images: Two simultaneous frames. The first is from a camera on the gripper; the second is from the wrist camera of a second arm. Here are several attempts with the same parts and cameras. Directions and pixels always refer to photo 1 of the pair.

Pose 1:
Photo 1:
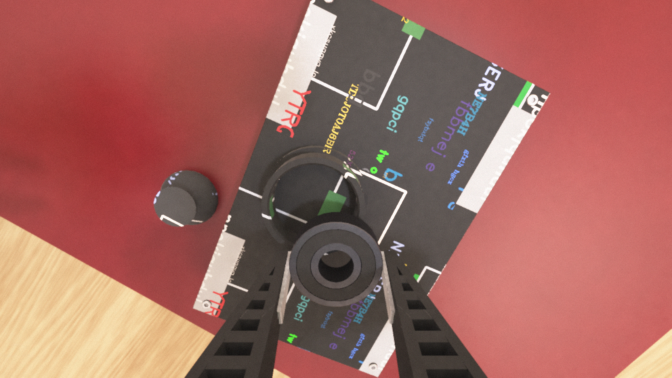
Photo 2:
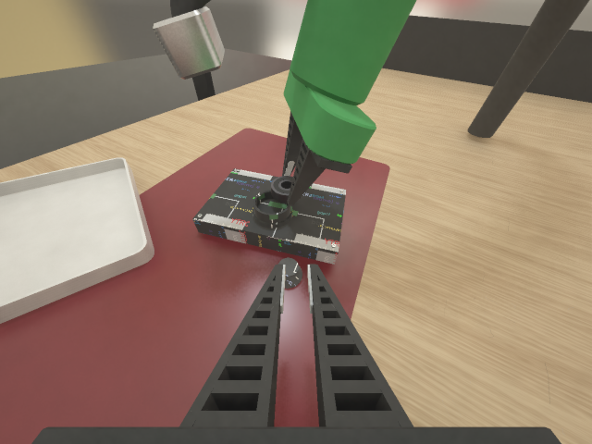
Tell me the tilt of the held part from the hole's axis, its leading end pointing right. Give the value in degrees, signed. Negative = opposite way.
0
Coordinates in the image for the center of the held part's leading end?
[335, 252]
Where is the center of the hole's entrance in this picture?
[313, 208]
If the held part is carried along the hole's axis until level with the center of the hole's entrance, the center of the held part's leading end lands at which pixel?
[335, 249]
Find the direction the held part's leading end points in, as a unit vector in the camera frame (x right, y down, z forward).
[0.00, -0.26, 0.97]

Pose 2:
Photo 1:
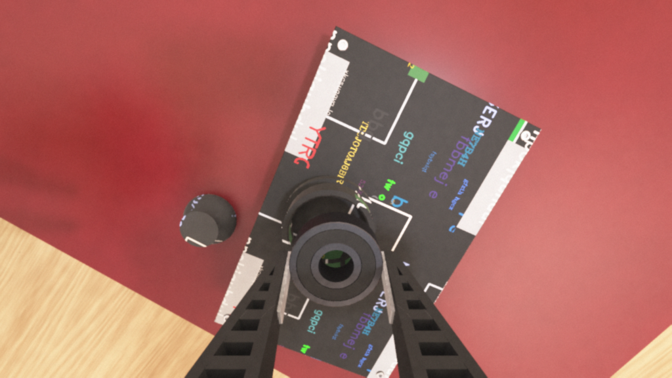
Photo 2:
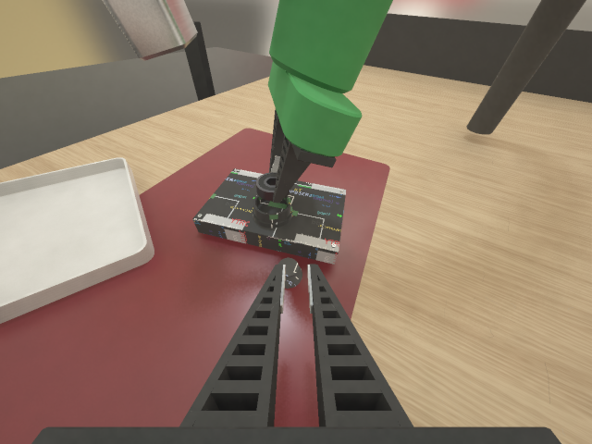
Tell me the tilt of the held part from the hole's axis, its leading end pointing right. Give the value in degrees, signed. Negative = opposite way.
0
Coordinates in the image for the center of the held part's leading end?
[335, 252]
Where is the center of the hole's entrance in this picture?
[328, 235]
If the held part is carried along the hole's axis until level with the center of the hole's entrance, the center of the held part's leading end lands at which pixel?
[335, 239]
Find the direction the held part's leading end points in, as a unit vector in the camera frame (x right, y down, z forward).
[-0.01, -0.26, 0.97]

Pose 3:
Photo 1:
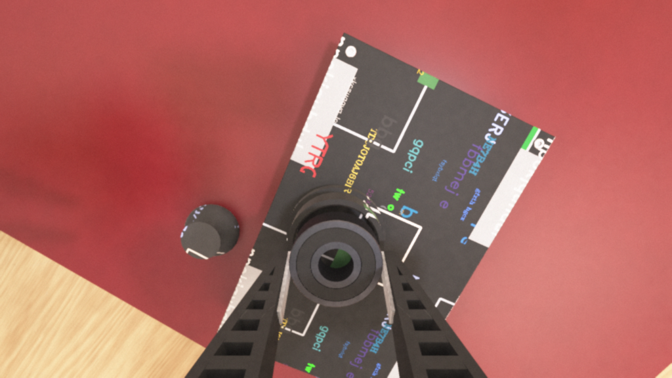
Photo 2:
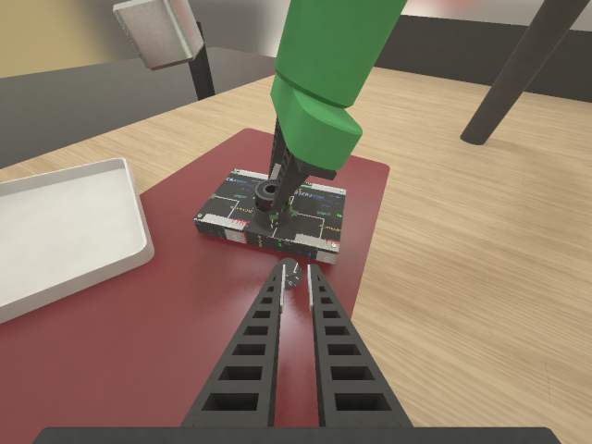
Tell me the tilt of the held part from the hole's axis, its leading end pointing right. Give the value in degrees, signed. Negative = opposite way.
0
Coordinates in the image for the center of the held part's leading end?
[336, 252]
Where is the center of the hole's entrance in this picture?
[336, 246]
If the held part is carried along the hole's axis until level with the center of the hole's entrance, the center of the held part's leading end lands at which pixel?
[336, 246]
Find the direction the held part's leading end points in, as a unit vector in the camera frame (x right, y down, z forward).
[0.00, -0.21, 0.98]

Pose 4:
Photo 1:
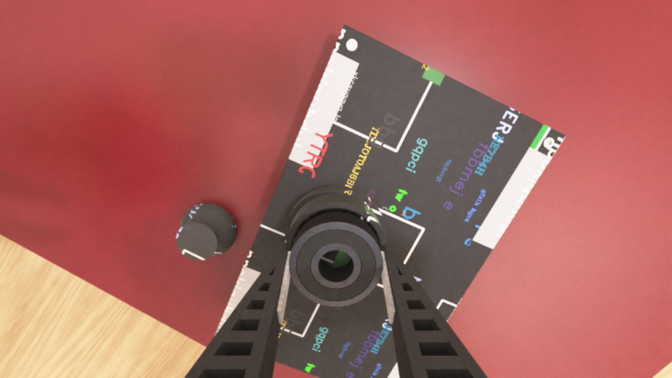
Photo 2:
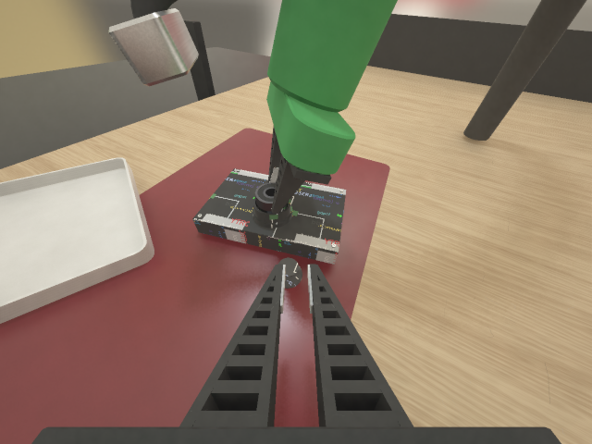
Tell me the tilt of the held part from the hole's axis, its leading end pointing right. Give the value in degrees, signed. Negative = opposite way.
0
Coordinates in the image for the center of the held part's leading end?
[335, 252]
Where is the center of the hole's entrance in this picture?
[335, 250]
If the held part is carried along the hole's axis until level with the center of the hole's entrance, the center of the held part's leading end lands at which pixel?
[335, 250]
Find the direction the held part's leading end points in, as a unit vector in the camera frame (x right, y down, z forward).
[0.00, -0.26, 0.97]

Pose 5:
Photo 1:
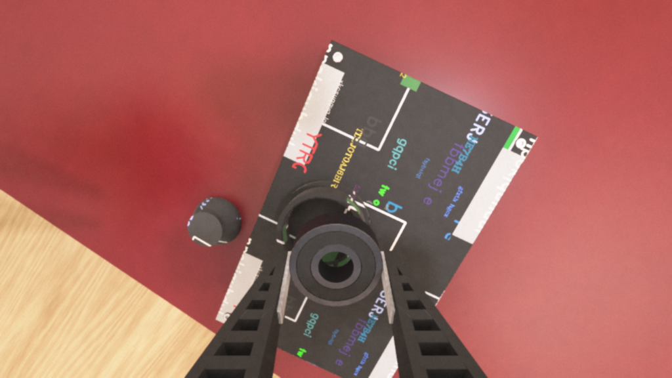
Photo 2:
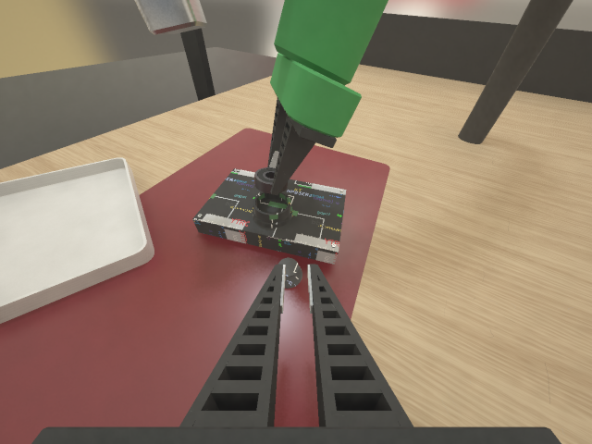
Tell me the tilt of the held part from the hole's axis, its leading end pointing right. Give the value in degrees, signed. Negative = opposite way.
-6
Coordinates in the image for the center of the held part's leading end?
[336, 252]
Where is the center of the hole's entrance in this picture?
[320, 236]
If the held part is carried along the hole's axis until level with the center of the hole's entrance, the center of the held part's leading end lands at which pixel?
[339, 237]
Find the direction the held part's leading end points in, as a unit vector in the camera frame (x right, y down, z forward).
[0.00, -0.30, 0.95]
